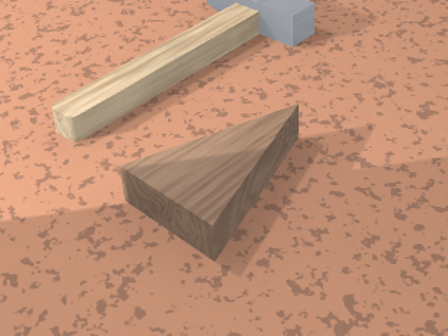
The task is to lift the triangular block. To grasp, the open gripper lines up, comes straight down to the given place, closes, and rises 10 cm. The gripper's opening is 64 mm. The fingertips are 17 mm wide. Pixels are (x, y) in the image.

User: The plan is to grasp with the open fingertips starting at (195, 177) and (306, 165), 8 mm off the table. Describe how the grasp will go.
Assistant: A finger hits the triangular block on the way in.
